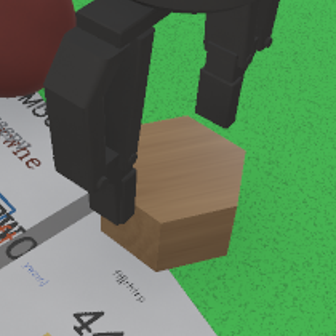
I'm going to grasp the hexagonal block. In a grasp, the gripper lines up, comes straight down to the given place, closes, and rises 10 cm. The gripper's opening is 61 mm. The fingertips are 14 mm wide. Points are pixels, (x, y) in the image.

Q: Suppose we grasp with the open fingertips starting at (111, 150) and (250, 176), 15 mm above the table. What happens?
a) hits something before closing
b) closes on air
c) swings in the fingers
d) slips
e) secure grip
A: e
